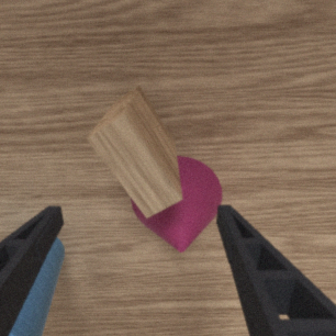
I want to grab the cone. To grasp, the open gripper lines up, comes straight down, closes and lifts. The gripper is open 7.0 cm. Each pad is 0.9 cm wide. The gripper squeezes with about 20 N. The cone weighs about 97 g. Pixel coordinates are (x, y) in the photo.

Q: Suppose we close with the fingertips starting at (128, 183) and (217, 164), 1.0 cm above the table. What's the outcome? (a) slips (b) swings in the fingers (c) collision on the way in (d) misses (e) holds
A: a
